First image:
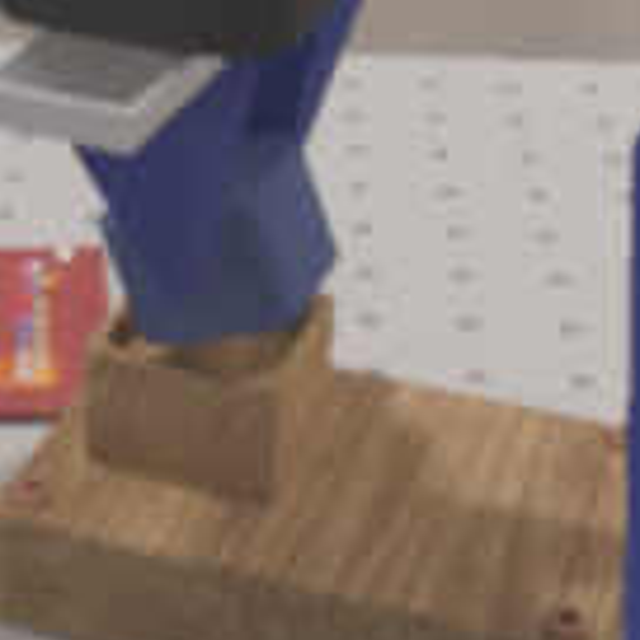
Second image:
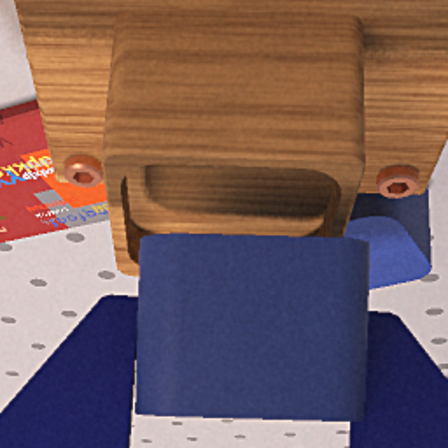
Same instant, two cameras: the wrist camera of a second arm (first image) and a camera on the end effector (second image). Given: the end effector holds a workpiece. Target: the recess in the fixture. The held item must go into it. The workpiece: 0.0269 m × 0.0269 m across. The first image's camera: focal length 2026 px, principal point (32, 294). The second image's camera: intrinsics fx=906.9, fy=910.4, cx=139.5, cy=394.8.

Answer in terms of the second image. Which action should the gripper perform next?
Swing the workpiece's rear end 21° to the near side, pivoting on its leading end. Turn it 3° counterclockwise, as seen from its rear end. Move the workpiece 2.8 mm left and 5.2 mm to the far side. Then slide it straight in.
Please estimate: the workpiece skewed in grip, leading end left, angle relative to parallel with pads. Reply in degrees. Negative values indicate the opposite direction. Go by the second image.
2
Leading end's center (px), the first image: (241, 297)
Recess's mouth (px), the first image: (212, 320)
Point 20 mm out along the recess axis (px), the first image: (216, 208)
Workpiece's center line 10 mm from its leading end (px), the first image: (220, 240)
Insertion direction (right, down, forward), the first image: [0.01, 0.87, 0.50]
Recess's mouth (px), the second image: (226, 226)
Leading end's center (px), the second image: (247, 252)
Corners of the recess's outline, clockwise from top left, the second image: (117, 162), (348, 169), (316, 278), (130, 271)
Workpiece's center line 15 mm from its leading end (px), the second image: (243, 370)
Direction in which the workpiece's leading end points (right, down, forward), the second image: [0.03, -1.00, -0.02]
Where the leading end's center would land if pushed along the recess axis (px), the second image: (248, 205)
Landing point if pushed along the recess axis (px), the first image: (239, 334)
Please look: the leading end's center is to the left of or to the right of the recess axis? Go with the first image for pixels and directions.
Right
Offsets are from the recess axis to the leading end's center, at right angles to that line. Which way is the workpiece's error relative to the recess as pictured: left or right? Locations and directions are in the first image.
Right
